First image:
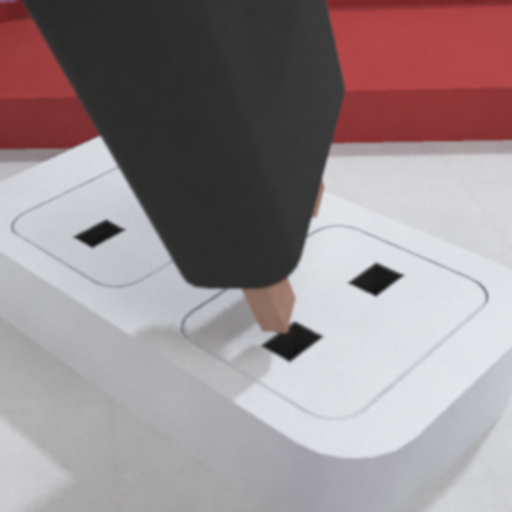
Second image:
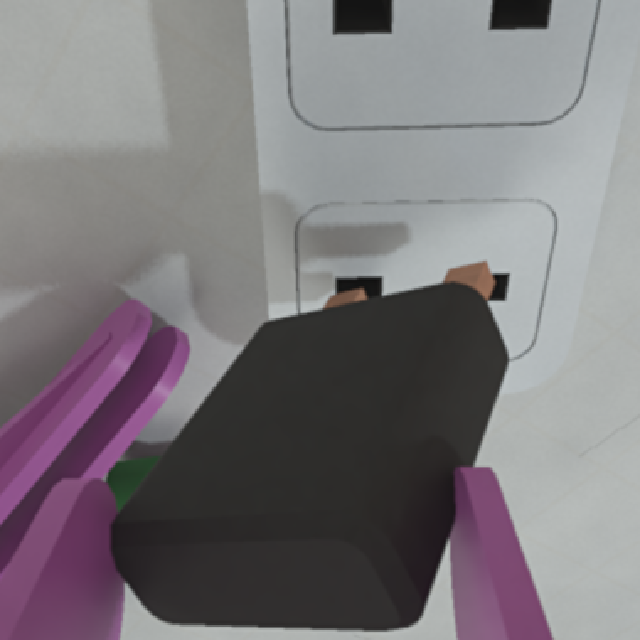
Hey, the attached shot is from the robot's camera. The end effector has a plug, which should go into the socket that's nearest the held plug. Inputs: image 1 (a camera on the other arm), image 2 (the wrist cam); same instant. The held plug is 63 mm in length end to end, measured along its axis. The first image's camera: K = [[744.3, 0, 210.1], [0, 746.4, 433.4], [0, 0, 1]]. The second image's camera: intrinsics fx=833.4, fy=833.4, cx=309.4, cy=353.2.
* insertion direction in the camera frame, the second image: [-0.01, -0.64, 0.77]
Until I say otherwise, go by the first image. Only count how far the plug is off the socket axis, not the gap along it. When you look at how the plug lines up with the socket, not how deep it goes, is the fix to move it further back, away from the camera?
No
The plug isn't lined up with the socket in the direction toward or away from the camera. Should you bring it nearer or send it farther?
Nearer
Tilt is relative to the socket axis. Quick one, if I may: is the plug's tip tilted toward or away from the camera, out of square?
Away
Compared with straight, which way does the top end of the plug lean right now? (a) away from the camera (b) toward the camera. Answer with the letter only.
b
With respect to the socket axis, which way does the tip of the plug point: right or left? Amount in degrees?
15 degrees right
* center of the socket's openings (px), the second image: (421, 289)
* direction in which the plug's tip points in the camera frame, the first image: [0.33, 0.45, 0.83]
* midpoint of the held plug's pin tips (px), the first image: (295, 258)
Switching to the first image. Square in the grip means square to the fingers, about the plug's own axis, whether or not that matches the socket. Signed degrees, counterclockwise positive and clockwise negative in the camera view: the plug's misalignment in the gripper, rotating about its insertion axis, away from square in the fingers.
24°
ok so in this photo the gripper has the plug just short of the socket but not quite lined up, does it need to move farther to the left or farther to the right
farther to the right
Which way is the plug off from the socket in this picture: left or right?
left
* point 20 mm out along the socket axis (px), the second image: (435, 363)
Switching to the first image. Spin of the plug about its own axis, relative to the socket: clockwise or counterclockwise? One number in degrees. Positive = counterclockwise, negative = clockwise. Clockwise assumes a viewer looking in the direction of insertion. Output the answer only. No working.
26
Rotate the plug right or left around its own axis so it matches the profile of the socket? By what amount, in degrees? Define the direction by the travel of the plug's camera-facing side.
26 degrees left
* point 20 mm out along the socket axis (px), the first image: (347, 196)
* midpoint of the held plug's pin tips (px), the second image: (409, 287)
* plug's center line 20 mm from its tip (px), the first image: (260, 163)
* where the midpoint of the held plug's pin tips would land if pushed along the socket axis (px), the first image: (293, 302)
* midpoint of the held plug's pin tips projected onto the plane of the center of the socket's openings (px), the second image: (404, 259)
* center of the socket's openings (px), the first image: (336, 308)
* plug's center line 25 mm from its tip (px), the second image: (359, 378)
